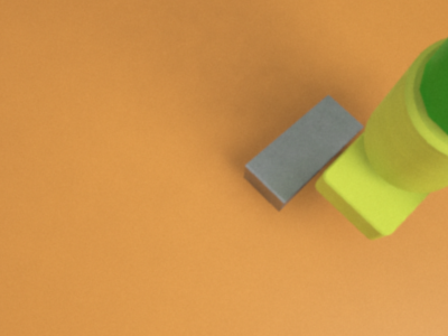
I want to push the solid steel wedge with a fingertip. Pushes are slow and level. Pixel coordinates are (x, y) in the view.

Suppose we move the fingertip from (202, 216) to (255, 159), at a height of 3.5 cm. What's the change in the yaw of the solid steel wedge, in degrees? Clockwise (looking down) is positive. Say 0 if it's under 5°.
9
